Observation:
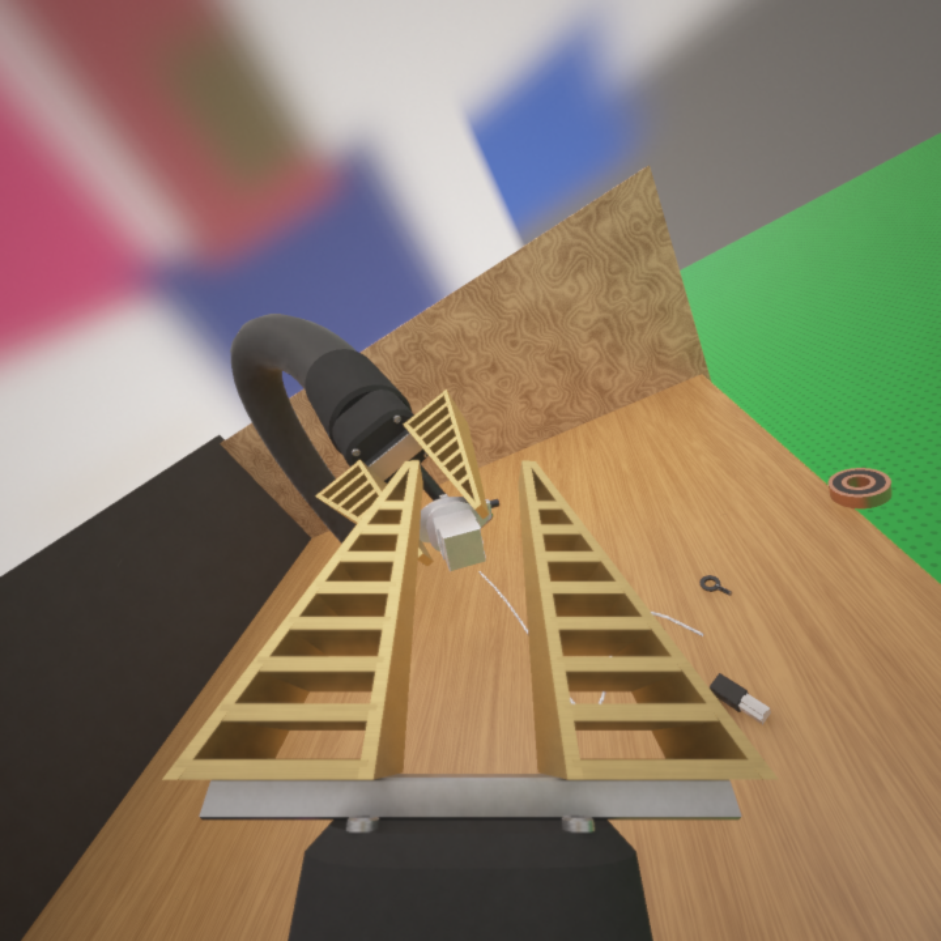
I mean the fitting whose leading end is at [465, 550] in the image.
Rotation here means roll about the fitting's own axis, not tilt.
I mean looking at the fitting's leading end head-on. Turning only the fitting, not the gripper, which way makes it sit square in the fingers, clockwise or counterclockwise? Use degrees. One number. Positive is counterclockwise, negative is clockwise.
27
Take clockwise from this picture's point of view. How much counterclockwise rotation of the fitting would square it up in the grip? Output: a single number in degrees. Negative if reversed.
27
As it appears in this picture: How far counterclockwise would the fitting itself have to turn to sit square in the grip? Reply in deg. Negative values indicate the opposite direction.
27
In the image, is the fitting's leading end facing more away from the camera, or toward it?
toward
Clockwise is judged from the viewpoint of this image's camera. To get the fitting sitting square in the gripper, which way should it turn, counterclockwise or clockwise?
counterclockwise
